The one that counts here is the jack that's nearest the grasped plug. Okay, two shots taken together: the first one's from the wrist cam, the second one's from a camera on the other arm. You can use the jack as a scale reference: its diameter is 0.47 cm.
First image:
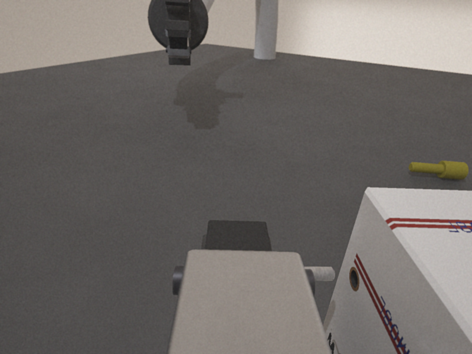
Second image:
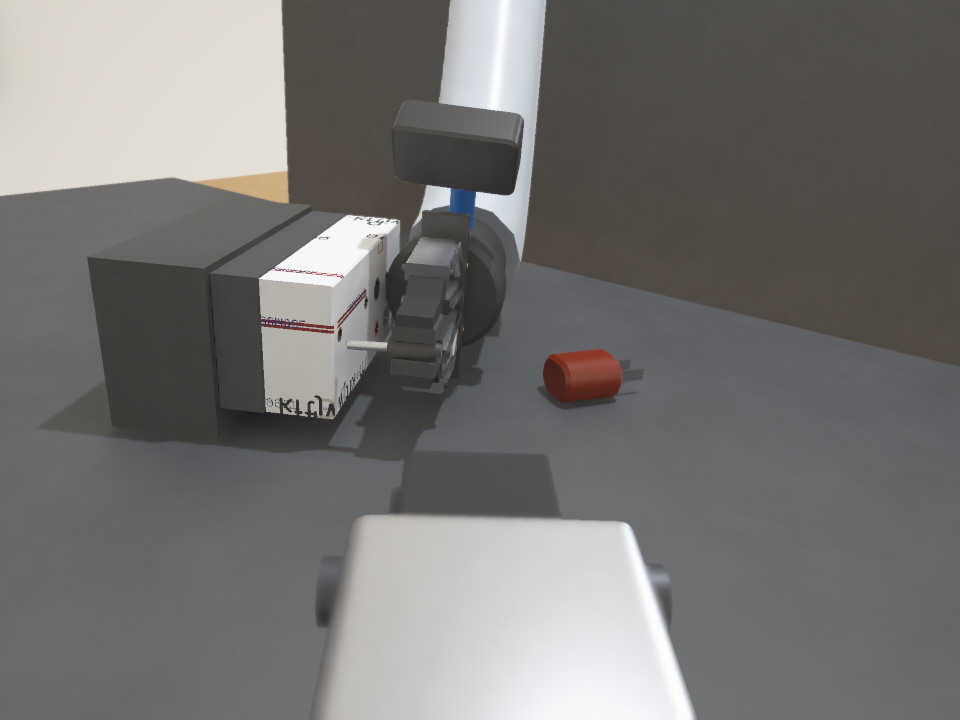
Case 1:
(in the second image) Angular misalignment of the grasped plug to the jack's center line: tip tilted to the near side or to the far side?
Near side
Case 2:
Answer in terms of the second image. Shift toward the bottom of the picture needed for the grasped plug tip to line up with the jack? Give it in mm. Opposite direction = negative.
-4.0
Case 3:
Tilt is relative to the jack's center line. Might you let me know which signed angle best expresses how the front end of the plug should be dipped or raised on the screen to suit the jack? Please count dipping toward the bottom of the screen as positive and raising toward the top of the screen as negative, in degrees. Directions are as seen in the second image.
-2°
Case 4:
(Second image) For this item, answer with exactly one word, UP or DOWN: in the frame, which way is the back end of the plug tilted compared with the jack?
UP
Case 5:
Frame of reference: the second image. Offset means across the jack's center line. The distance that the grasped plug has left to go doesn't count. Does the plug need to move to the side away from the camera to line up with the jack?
Yes
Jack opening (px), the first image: [354, 278]
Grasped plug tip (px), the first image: [333, 273]
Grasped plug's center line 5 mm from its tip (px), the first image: [316, 273]
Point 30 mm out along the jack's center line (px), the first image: [245, 276]
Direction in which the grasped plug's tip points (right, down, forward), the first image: [1.00, 0.03, 0.09]
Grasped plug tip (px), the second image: [346, 344]
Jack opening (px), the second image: [339, 334]
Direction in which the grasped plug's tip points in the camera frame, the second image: [-1.00, -0.06, 0.06]
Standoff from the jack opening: 4.1 mm
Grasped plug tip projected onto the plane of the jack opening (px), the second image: [337, 343]
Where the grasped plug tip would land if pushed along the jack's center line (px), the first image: [347, 274]
